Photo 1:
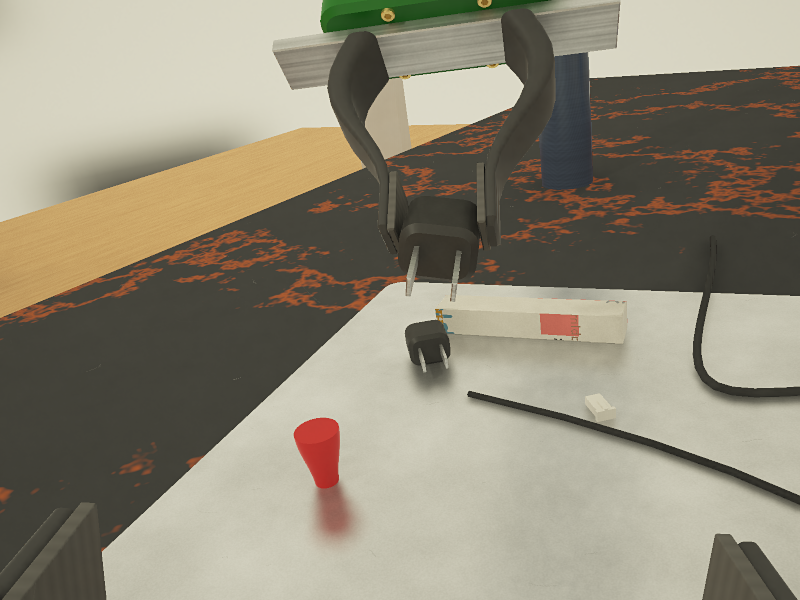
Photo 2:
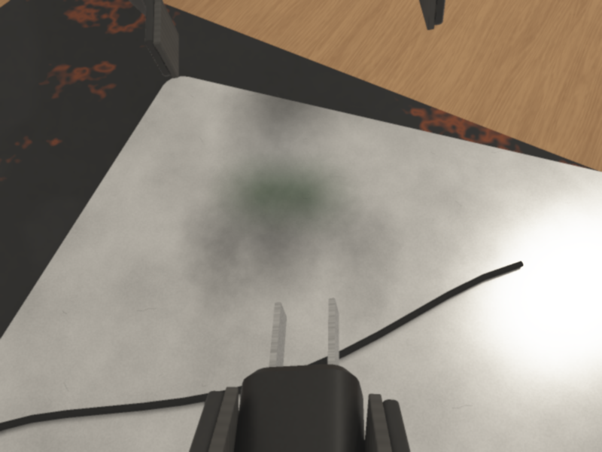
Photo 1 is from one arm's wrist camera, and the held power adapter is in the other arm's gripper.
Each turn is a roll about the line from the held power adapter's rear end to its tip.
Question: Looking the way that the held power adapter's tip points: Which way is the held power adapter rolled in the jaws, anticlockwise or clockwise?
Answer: anticlockwise

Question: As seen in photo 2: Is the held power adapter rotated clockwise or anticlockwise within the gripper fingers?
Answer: anticlockwise

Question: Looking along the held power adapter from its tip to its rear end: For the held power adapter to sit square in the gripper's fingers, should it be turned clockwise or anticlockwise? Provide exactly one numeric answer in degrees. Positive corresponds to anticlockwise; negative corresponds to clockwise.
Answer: +12

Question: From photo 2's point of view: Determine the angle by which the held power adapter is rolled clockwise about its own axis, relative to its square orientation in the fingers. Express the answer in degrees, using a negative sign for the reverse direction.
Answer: -12
